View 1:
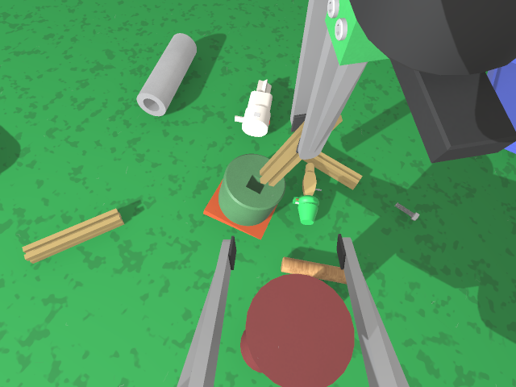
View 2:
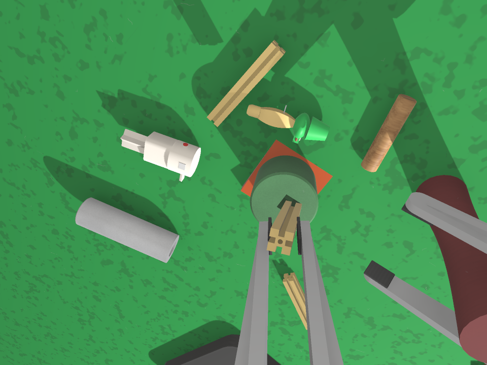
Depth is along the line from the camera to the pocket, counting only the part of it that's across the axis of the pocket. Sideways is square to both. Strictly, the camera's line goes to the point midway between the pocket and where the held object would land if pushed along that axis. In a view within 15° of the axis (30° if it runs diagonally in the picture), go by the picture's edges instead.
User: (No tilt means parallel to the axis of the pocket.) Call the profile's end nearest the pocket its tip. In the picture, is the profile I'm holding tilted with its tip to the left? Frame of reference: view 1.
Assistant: Yes

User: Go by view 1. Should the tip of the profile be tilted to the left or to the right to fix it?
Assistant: The tip should be tilted to the right.

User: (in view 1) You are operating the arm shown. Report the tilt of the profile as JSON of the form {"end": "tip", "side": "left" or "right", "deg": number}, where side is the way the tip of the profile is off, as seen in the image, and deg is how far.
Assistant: {"end": "tip", "side": "left", "deg": 10.8}

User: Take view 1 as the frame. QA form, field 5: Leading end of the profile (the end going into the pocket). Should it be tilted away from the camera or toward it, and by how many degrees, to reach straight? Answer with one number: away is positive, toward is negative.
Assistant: 12.5°

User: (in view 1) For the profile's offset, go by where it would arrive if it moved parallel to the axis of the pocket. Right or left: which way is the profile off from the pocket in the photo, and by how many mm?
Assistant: Right, 4.4 mm

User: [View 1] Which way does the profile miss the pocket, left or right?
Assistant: right

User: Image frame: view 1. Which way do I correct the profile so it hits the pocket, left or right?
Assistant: left

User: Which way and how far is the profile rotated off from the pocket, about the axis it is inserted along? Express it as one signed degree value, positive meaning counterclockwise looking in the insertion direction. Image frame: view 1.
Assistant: +24.6°

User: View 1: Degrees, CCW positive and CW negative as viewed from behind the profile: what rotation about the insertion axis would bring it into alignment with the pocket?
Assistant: -24.6°

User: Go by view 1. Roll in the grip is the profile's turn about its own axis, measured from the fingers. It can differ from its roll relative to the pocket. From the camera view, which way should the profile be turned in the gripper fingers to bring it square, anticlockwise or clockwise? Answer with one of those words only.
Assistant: anticlockwise
